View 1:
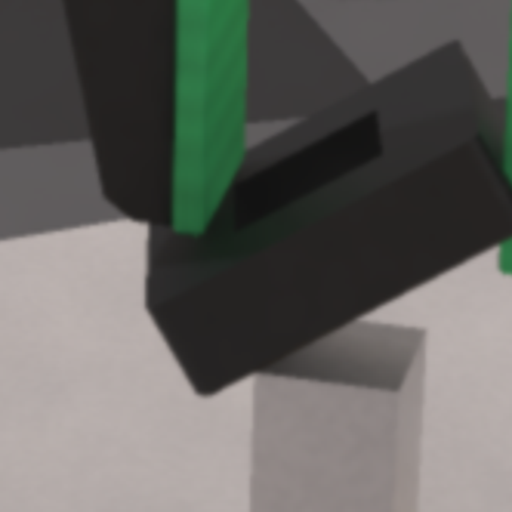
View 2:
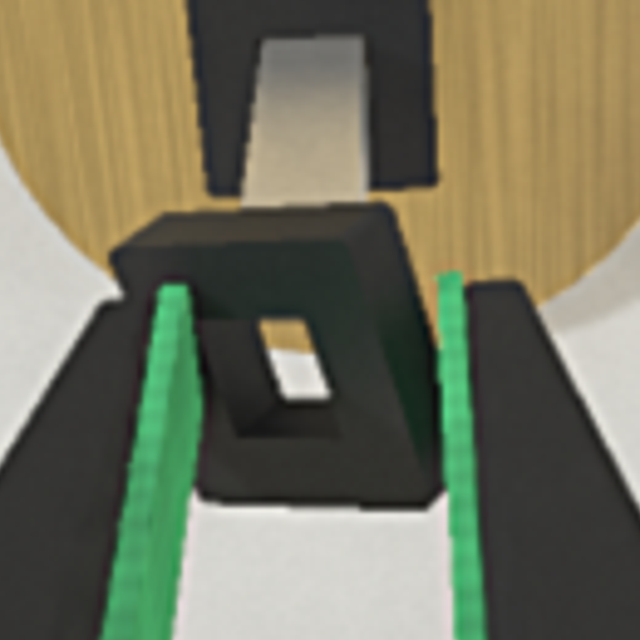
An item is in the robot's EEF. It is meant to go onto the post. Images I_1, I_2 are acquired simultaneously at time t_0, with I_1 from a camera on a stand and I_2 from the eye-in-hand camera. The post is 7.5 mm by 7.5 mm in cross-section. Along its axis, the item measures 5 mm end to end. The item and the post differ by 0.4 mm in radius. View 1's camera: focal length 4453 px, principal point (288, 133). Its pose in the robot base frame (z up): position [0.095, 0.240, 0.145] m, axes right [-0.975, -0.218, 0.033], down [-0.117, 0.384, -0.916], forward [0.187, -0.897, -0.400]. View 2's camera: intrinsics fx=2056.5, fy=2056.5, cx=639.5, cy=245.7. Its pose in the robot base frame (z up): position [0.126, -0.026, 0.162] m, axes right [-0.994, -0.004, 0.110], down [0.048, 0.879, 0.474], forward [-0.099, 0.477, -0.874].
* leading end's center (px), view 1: (358, 259)
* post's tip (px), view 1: (341, 350)
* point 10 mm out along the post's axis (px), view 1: (349, 172)
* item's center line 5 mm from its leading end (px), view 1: (310, 176)
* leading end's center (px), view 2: (316, 337)
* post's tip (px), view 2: (302, 271)
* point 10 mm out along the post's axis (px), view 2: (297, 351)
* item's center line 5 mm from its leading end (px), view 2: (271, 376)
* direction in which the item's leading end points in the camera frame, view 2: [0.42, -0.44, 0.79]
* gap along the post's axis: 6.0 mm
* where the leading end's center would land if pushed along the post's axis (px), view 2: (319, 290)
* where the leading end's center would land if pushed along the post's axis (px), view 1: (353, 365)

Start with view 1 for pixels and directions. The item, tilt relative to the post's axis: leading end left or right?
right

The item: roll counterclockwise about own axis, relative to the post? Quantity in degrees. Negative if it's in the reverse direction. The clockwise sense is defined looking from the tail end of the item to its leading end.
15.5

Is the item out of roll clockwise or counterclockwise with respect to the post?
counterclockwise

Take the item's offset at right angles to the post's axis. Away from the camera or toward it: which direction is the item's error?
Toward the camera.

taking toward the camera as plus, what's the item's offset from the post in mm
+1.6 mm

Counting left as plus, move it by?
0.7 mm

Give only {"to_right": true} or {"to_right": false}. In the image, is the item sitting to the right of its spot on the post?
{"to_right": true}

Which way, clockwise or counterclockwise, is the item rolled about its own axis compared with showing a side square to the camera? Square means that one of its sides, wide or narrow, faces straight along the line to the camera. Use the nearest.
clockwise

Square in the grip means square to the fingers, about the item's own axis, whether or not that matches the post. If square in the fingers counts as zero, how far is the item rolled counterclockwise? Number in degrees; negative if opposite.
15.6

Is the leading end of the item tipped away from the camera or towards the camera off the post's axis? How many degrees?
towards, 6.1°

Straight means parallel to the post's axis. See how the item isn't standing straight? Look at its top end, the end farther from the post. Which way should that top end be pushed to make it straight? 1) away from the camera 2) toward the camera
2

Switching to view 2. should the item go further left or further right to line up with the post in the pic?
further left

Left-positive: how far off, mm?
-1.1 mm
